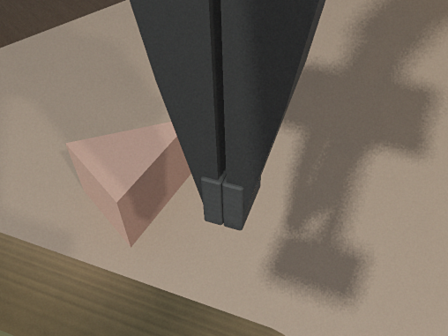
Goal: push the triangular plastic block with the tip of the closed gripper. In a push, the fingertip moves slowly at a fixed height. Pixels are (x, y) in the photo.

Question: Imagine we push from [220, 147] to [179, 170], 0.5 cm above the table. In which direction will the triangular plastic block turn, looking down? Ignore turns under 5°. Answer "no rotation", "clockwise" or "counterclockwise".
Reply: no rotation
